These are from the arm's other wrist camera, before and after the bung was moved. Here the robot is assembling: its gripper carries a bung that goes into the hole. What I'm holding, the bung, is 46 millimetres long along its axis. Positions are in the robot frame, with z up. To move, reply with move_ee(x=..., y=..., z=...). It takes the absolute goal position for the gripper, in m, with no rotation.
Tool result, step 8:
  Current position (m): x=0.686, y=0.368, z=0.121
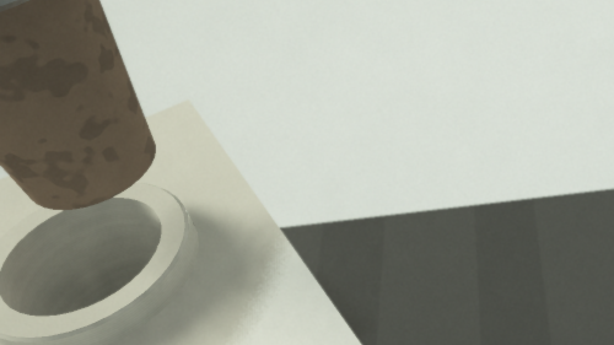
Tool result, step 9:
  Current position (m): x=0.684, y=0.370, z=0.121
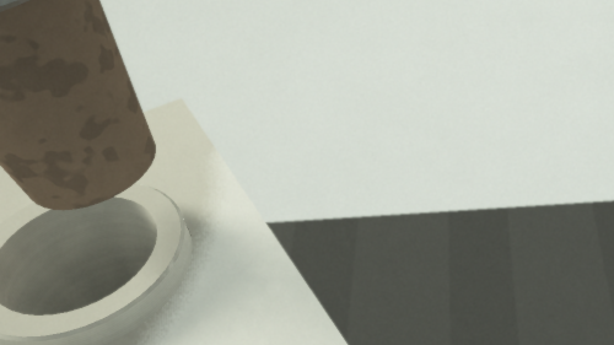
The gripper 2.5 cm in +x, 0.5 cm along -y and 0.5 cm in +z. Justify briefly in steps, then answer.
Now at x=0.684, y=0.370, z=0.121
Move by x=0.025, y=-0.005, z=0.005
x: 0.684 + 0.025 = 0.709
y: 0.370 - 0.005 = 0.365
z: 0.121 + 0.005 = 0.126
Answer: move_ee(x=0.709, y=0.365, z=0.126)
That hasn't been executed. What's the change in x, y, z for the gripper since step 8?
x=-0.002, y=0.002, z=0.000
